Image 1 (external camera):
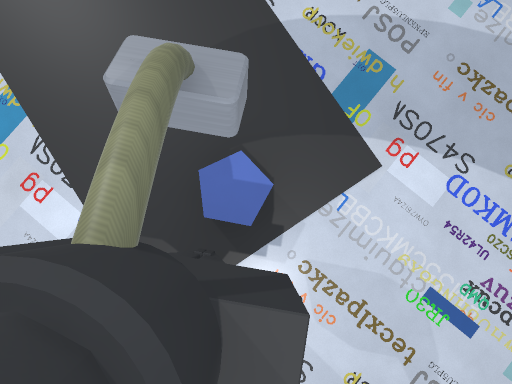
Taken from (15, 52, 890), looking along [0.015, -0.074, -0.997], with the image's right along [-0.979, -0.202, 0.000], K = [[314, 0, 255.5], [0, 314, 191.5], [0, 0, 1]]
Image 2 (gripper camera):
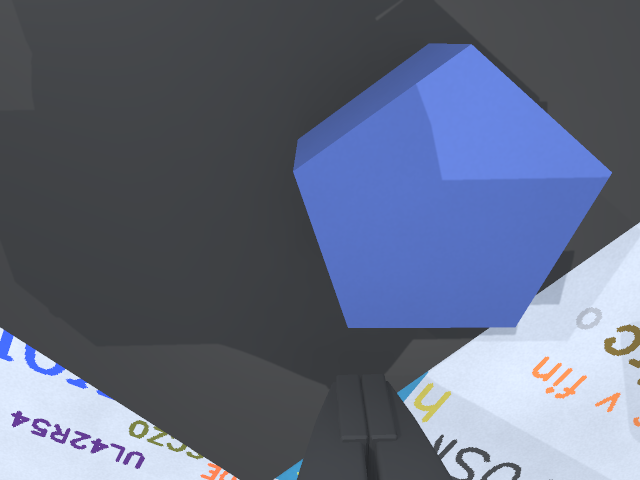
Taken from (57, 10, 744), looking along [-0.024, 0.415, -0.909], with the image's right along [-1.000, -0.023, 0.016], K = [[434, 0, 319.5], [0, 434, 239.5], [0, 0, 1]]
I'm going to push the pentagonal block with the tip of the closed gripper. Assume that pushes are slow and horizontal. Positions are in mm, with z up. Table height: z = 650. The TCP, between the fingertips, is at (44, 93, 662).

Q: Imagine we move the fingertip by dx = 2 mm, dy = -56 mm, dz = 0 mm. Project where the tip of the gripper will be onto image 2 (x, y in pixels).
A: (367, 189)

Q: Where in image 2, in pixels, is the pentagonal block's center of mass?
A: (428, 196)

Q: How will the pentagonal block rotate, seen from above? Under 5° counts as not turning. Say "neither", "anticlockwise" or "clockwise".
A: clockwise
